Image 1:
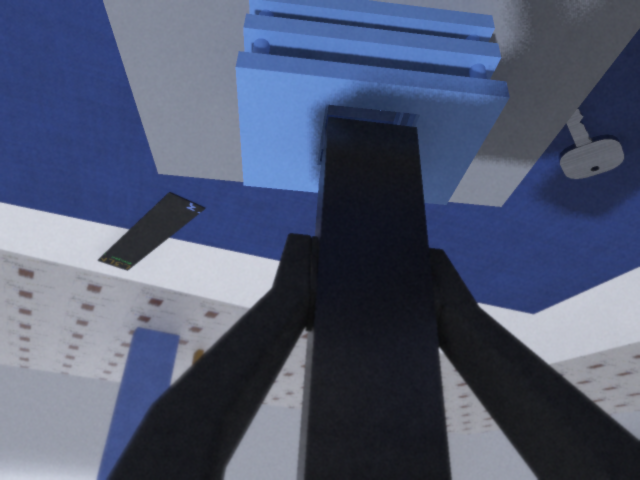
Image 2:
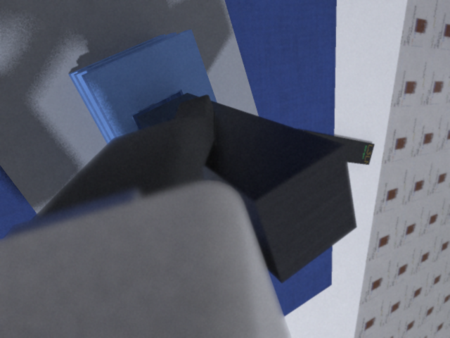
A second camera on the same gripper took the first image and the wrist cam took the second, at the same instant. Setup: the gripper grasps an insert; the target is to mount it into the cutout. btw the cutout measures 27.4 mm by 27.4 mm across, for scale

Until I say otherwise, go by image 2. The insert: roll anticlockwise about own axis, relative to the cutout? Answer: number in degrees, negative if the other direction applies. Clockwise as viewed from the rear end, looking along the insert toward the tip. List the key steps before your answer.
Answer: Across its tip, its midline runs from (148, 142) to (196, 117)
Matched to the cutout, that would run from (148, 142) to (196, 117)
So it's rolled about 0°
=> 0
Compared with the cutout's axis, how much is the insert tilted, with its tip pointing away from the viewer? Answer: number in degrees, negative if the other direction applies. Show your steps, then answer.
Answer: Tip at (173, 129)
50 mm back along its center line: (220, 158)
If it were straight, that would be at (230, 149)
The difference has a component of 6.6 px toward the viewer
At about 2.15 px/mm, that's 6.6 / 2.15 = 3.1 mm
Its rear end leans asin(3.1 / 50) = 4° that way, so its tip points away from the viewer
=> 4
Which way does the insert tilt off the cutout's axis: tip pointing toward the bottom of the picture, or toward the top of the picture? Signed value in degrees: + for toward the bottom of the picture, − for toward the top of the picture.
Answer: -5
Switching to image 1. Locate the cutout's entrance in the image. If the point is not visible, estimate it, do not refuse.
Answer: (364, 141)
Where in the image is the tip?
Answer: (364, 154)
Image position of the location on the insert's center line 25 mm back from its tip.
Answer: (364, 214)
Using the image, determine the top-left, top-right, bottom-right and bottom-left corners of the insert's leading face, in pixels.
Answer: (328, 116), (417, 127), (396, 187), (319, 178)
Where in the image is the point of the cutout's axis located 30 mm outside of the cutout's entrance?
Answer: (364, 217)
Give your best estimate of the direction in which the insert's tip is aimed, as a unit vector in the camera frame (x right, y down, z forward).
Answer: [0.05, -0.81, 0.59]
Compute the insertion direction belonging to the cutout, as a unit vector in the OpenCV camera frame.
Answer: [0.05, -0.87, 0.50]
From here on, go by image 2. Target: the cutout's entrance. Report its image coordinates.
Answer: (168, 128)
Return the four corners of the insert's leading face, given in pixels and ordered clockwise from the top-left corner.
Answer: (136, 117), (187, 92), (205, 140), (159, 165)
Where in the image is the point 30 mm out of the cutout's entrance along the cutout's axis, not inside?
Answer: (197, 138)
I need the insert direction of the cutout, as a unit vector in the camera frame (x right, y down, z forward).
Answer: [-0.56, -0.25, 0.79]
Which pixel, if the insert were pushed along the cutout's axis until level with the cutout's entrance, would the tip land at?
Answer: (168, 128)
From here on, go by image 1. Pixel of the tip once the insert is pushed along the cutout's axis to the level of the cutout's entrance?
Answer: (364, 141)
